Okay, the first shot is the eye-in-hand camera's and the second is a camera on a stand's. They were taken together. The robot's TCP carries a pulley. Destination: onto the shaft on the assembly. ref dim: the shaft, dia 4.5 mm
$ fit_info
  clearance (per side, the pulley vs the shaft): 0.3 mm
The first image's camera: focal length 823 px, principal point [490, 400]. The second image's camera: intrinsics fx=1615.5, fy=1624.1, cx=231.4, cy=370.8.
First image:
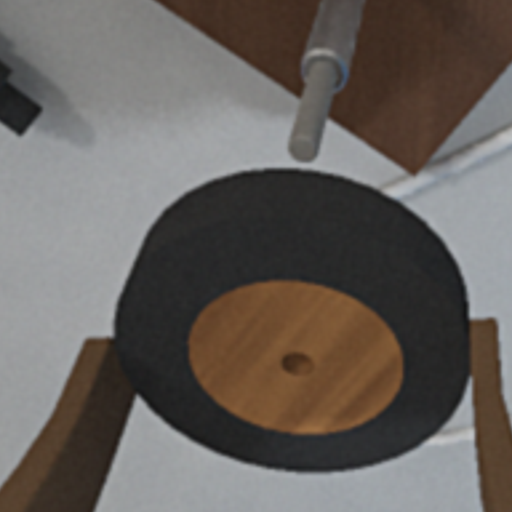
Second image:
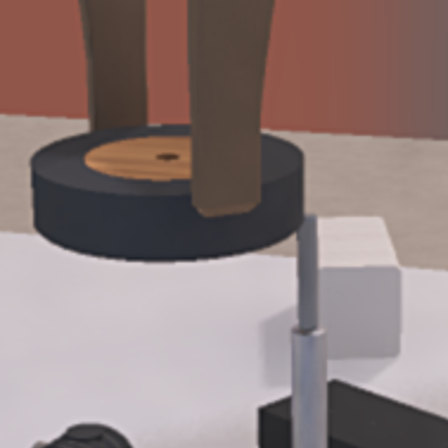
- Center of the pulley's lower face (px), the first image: [307, 310]
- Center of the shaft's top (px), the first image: [302, 150]
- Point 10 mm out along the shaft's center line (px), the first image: [292, 188]
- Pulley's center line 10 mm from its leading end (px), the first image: [300, 350]
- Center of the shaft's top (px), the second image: [307, 215]
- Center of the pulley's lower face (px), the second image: [169, 221]
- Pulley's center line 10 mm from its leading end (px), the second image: [168, 173]
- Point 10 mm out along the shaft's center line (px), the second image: [306, 167]
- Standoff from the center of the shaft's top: 1.5 mm
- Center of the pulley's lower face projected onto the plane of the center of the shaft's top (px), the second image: [169, 228]
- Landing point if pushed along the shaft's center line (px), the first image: [308, 304]
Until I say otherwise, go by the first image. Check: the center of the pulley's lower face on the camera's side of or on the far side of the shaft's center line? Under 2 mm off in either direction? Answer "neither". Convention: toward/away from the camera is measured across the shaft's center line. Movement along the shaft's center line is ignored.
Far side
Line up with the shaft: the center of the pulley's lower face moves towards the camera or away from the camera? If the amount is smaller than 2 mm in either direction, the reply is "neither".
Towards
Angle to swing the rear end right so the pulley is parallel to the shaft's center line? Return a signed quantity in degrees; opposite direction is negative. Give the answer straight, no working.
-1.4
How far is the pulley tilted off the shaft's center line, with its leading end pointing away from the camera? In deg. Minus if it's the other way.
1.2
